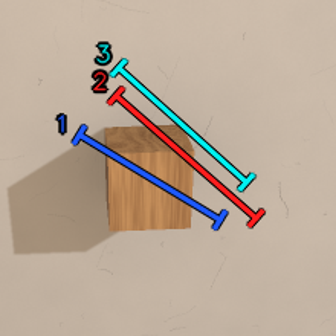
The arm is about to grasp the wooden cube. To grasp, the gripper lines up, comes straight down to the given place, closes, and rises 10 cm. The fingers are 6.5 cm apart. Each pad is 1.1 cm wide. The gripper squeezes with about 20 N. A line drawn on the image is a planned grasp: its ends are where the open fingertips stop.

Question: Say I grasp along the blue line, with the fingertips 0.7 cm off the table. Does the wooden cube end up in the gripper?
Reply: Yes.
